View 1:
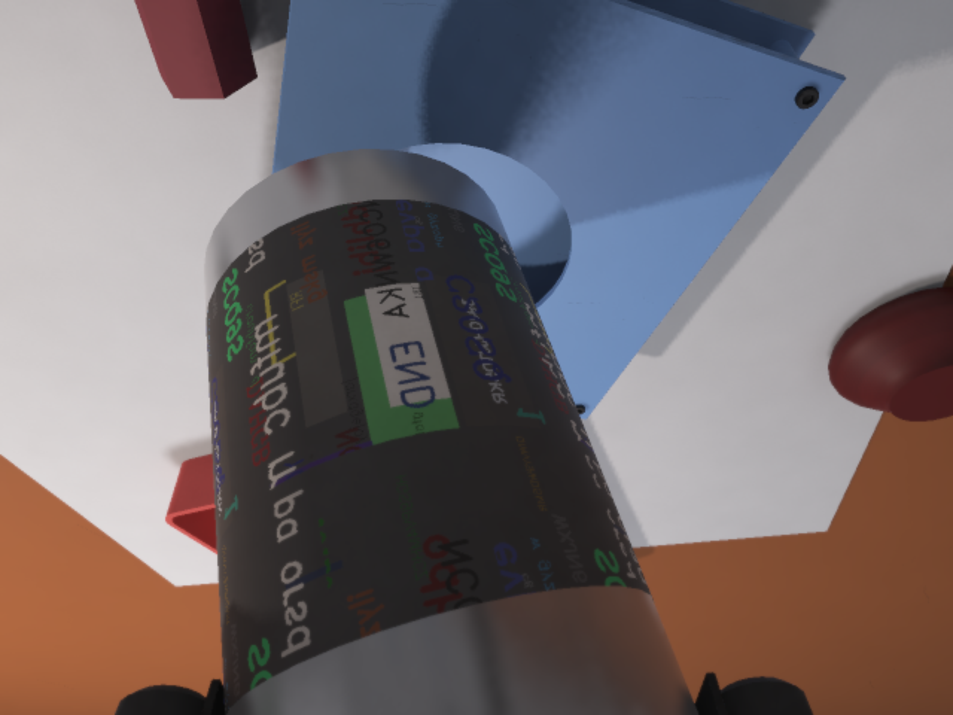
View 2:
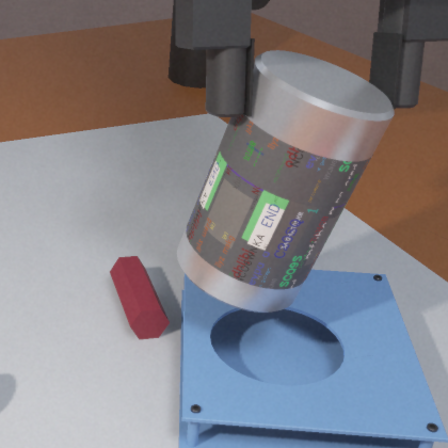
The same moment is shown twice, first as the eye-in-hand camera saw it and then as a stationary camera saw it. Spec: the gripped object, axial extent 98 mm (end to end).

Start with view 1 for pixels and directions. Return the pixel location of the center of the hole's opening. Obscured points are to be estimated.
[446, 252]
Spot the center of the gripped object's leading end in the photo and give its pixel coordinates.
[360, 265]
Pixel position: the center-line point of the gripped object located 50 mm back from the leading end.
[410, 487]
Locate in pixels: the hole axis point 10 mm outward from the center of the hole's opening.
[446, 280]
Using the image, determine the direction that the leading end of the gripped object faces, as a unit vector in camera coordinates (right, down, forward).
[-0.25, -0.79, 0.55]
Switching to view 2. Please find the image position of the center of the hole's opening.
[276, 341]
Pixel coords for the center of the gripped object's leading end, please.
[235, 274]
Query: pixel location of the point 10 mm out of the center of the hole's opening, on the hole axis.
[279, 324]
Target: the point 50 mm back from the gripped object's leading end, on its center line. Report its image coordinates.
[278, 183]
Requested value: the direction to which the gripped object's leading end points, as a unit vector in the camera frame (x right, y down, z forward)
[-0.28, 0.78, 0.56]
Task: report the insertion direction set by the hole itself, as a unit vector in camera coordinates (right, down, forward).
[-0.02, 0.83, 0.56]
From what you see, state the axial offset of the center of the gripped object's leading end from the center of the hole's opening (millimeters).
27 mm
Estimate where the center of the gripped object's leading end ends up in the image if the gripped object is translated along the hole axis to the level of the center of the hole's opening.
[229, 320]
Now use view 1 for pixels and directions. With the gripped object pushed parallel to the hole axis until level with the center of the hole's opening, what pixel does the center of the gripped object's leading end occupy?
[372, 184]
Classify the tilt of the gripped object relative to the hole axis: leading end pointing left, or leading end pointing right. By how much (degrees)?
Left, 15°
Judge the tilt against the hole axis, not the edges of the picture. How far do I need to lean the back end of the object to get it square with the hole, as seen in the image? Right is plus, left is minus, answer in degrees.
-15°
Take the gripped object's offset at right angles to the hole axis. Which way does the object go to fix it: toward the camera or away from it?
Away from the camera, 18 mm.
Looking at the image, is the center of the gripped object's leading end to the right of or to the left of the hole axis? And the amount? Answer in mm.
Left, 19 mm
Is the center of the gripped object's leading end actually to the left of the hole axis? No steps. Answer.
Yes
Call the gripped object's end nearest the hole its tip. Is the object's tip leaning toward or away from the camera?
It's leaning toward the camera.
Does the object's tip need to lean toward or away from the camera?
It needs to lean away from the camera.
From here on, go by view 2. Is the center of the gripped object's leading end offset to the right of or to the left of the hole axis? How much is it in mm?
Left, 24 mm
